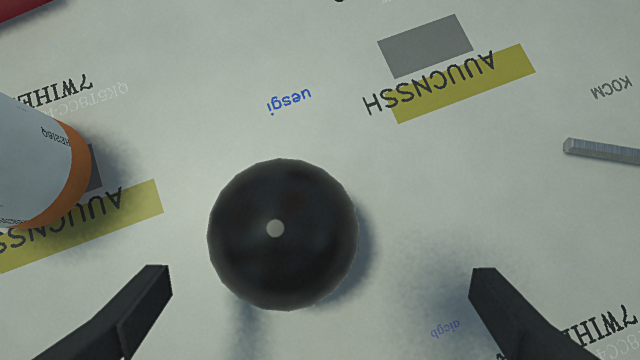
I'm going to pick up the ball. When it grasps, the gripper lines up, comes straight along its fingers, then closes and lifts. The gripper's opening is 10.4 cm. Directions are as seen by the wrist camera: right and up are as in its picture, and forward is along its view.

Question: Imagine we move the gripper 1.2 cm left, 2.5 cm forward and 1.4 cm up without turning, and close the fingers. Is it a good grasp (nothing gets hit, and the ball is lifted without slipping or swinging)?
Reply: Yes

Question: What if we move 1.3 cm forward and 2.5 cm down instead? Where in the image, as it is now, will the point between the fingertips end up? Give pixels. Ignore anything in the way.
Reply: (320, 335)
